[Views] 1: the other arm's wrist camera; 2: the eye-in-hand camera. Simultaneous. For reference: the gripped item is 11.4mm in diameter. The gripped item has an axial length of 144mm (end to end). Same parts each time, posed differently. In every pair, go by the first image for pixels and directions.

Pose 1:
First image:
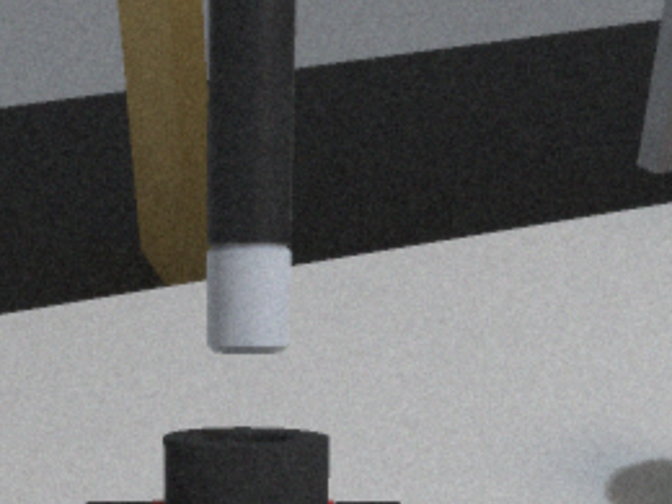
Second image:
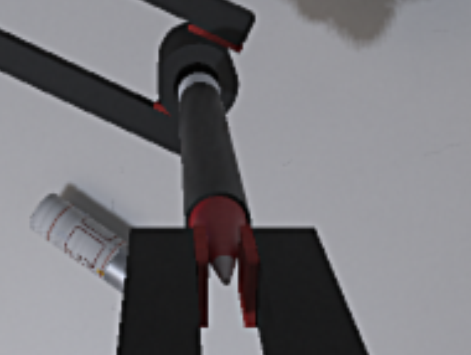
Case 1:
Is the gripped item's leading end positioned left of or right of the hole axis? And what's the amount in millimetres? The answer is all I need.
0 mm

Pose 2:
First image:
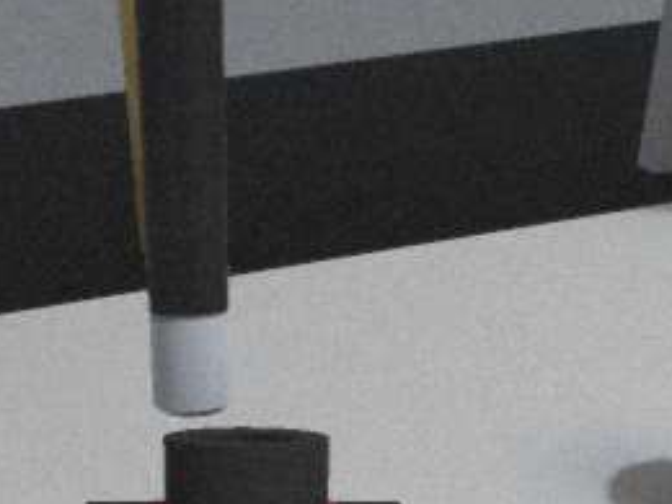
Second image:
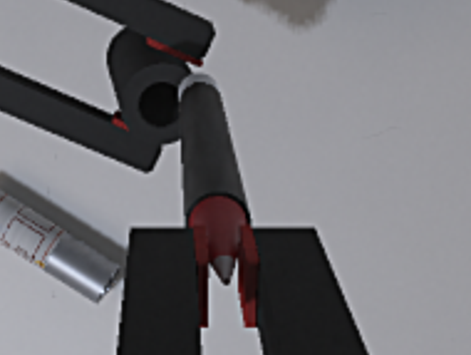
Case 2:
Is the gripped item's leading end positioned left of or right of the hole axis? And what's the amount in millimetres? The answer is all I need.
left, 8 mm

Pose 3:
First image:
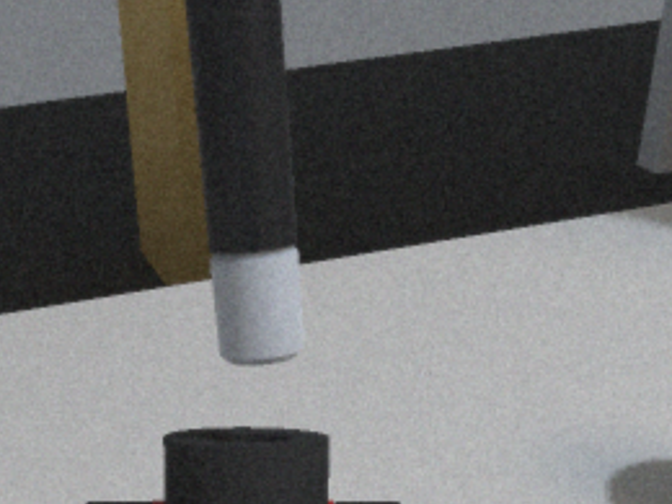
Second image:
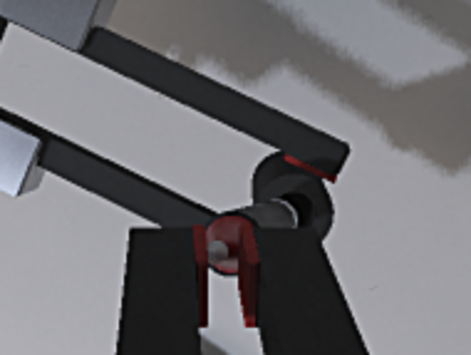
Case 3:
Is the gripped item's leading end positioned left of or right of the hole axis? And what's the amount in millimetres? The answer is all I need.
right, 2 mm

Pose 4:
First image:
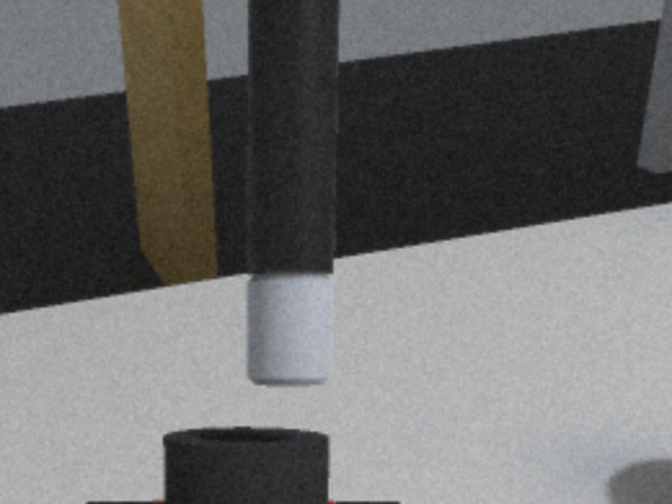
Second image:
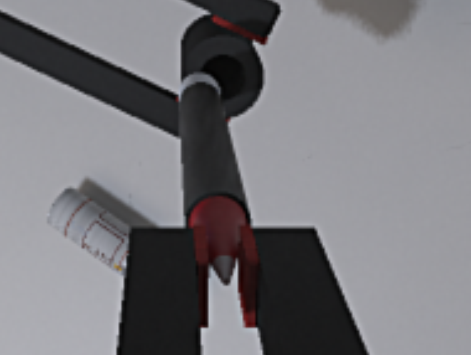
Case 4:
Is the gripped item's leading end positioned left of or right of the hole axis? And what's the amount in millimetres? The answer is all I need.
right, 6 mm

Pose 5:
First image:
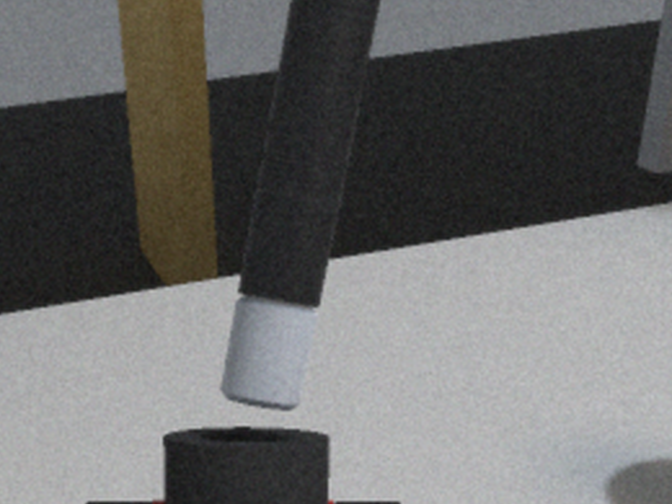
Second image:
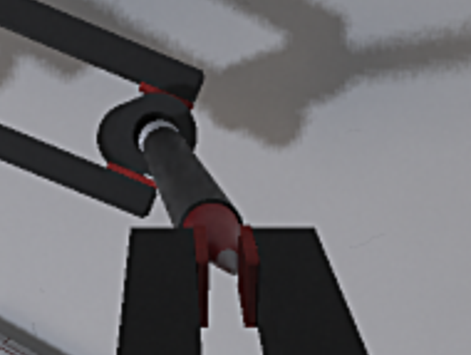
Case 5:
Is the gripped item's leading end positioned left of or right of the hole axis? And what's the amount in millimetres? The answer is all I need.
right, 2 mm
